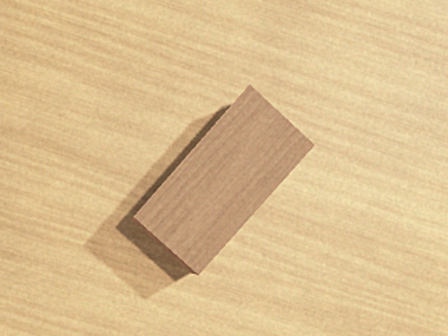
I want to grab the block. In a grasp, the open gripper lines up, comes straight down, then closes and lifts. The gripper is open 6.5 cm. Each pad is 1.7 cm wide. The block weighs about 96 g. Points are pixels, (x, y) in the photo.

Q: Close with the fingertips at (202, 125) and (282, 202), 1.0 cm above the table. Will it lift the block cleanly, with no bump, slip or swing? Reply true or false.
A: true
